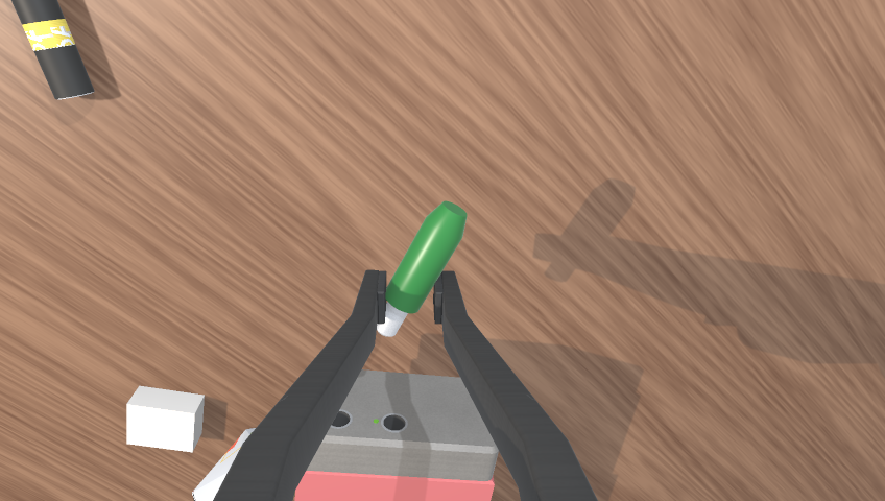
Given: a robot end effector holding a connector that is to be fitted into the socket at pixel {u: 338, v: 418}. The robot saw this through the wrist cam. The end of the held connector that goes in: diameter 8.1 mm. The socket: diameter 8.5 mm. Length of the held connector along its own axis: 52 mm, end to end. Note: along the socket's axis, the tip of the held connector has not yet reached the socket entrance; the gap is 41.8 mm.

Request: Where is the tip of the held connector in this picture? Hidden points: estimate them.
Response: x=384, y=331

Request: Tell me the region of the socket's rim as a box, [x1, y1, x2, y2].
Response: [327, 411, 350, 426]

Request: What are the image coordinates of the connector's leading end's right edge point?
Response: x=391, y=334

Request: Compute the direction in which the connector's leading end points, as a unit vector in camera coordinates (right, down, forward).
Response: [-0.47, 0.80, 0.37]

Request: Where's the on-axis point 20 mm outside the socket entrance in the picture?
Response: x=341, y=376

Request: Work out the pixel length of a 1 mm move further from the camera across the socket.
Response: 1.9

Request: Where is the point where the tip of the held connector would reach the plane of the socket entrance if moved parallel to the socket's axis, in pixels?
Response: x=374, y=422

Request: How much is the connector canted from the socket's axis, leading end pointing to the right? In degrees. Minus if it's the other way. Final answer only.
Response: -20

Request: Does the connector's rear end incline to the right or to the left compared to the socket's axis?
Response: Right

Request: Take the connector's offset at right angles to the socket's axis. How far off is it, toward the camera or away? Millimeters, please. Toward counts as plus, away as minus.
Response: +1.1 mm

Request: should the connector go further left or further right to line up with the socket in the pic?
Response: further left

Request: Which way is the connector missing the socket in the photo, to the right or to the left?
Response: It's missing it to the right.
